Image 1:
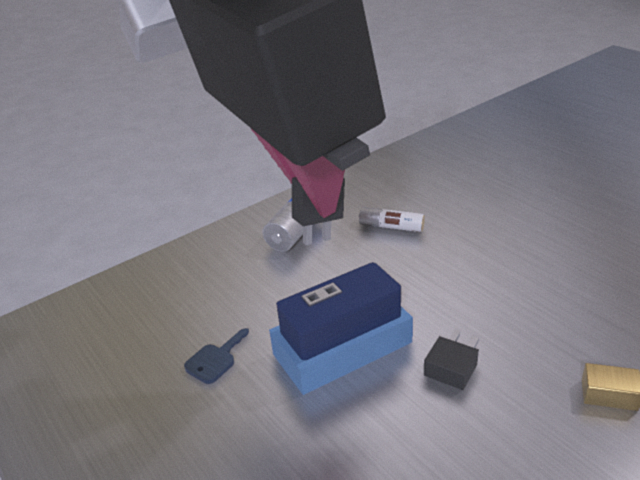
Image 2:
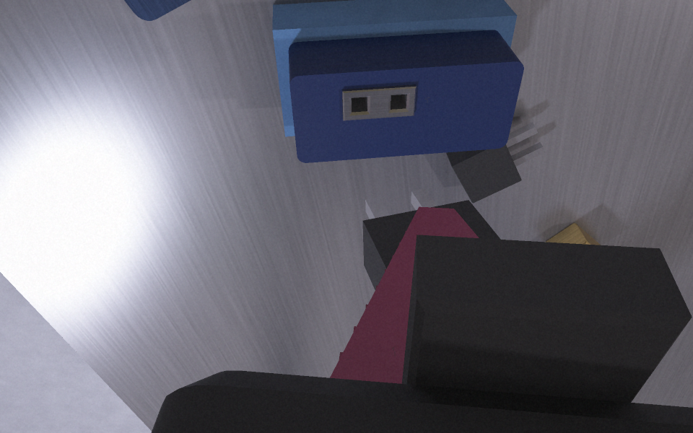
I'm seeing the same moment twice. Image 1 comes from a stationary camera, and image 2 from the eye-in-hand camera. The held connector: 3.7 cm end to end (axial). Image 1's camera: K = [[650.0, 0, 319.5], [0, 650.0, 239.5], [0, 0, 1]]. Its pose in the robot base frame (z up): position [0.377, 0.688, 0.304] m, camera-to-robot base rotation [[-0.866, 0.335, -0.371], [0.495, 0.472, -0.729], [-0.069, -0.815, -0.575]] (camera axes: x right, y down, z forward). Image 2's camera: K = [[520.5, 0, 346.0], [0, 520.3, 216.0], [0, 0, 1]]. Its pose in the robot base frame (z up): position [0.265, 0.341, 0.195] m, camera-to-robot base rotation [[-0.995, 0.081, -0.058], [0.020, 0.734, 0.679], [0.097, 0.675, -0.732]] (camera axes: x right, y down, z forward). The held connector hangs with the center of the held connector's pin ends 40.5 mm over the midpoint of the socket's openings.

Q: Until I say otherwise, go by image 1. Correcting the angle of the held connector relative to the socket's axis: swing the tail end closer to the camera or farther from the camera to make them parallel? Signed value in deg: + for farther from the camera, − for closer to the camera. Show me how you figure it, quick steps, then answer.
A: If it were straight, the held connector would be seen about 55° from end-on
It's seen about 65° from end-on
Its tail end leans 65 - 55 = 10° farther from the camera, so its tip points closer to the camera
Answer: -10
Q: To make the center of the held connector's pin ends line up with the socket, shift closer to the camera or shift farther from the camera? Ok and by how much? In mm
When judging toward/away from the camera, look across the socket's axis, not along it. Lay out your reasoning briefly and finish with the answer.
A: Image 1: tip at (317,241), socket at (321,293)
Image 2: tip at (395,199), socket at (379,104)
Let g be the gap along the axis, d the offset away from image 1's camera, and s the offset to the right in image 1
s ≈ -0.1 mm
In image 1 it looks 28.8 mm out along the axis: 0.77 g + 0.64 d = 28.8
In image 2 it looks 23.6 mm out along the axis: 0.53 g - 0.64 d + 0.56 s = 23.6
Solving: g = 40.4 mm, d = -3.5 mm
Answer: Farther, 3.5 mm
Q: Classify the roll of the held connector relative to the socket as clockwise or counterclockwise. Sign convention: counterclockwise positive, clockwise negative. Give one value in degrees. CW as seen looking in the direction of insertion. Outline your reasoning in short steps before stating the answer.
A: Across its tip, its midline runs from (304,244) to (329,238)
Matched to the socket, that would run from (304,244) to (329,238)
So it's rolled about 0°
Answer: 0
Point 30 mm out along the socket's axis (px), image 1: (318,252)
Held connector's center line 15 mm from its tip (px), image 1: (317,216)
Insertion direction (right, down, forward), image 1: [0.07, 0.82, 0.57]
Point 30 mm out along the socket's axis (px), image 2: (395,164)
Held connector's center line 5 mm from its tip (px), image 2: (402,211)
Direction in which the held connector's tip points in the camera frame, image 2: [-0.26, -0.57, 0.78]
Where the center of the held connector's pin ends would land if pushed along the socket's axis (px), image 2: (373,114)
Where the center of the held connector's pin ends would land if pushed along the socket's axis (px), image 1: (321,297)
